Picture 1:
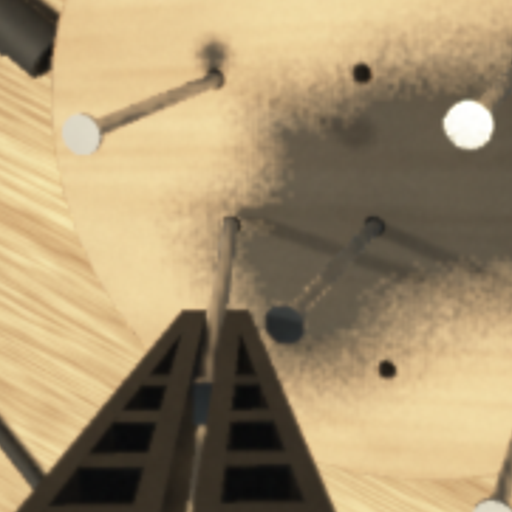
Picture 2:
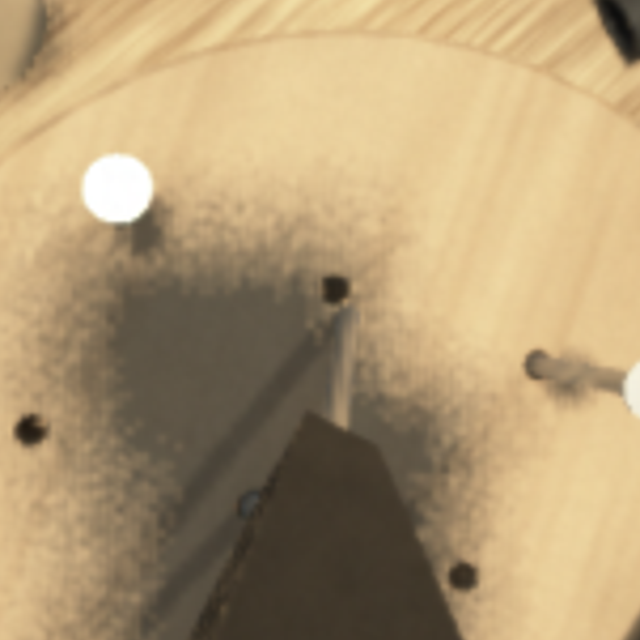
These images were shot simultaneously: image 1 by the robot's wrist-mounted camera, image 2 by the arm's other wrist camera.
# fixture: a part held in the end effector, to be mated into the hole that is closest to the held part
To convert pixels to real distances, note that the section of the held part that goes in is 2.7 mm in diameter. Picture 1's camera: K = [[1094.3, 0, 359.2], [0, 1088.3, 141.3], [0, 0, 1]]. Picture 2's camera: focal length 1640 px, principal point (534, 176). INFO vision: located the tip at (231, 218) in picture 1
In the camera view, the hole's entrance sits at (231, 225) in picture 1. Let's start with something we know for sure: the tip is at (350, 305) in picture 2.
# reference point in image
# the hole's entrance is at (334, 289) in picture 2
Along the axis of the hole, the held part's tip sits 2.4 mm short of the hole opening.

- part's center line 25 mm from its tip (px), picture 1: (224, 268)
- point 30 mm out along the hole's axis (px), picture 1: (156, 281)
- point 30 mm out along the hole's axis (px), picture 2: (370, 291)
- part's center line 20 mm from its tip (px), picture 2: (342, 365)
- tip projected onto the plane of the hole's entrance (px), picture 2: (347, 304)
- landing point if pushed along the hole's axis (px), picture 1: (236, 214)
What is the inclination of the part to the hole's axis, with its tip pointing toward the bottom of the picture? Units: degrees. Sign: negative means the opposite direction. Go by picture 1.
-1
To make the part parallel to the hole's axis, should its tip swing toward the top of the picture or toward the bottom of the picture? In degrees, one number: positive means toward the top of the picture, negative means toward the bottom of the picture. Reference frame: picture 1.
-1
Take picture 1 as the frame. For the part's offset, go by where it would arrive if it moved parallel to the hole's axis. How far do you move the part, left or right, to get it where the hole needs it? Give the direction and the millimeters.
1 mm left
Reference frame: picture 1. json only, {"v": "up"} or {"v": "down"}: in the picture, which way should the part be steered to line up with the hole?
{"v": "down"}
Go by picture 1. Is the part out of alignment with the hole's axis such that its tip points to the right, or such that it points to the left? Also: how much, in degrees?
20 deg left
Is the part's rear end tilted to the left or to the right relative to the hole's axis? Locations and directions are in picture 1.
right
